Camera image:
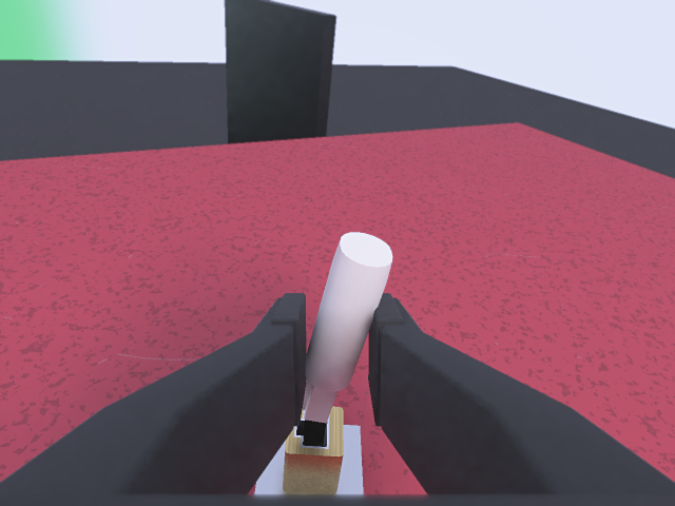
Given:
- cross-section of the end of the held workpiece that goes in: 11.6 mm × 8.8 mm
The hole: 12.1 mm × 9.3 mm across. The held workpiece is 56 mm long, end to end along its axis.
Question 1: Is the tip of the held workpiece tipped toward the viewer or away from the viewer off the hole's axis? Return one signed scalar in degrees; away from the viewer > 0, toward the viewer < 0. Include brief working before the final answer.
Tip at x=315, y=405
50 mm back along its center line: x=359, y=269
If it were straight, that would be at x=331, y=265
The difference has a component of 0.9 px away from the viewer
At about 2.25 px/mm, that's 0.9 / 2.25 = 0.4 mm
Its top leans asin(0.4 / 50) = 0° that way
Final answer: 0
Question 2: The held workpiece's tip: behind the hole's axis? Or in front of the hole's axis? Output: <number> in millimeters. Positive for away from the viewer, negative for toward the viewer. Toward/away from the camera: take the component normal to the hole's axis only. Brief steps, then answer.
Tip at x=315, y=405, hole at x=315, y=428
Gap along the axis ≈ 9.4 mm
Pushed straight in, it lands at x=313, y=426
Its miss has a component of 2.6 px away from the viewer
Scale that way ≈ 2.77 px/mm
Offset = 2.6 / 2.77 = 0.9 mm
Final answer: 0.9
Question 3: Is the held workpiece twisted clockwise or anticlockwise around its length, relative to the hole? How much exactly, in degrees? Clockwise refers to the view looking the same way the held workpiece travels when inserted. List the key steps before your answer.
Across its tip, its midline runs from x=301, y=403 to x=330, y=407
Matched to the hole, that would run from x=301, y=403 to x=330, y=407
So it's rolled about 0°
Final answer: 0°
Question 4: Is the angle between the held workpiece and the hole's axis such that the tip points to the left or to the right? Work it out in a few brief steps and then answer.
Tip at x=315, y=405
50 mm back along its center line: x=359, y=269
If it were straight, that would be at x=331, y=265
The difference has a component of 28.4 px to the right
At about 4.15 px/mm, that's 28.4 / 4.15 = 6.8 mm
Its top leans asin(6.8 / 50) = 8° that way, so its tip points to the left
Final answer: Left
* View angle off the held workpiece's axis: 41°
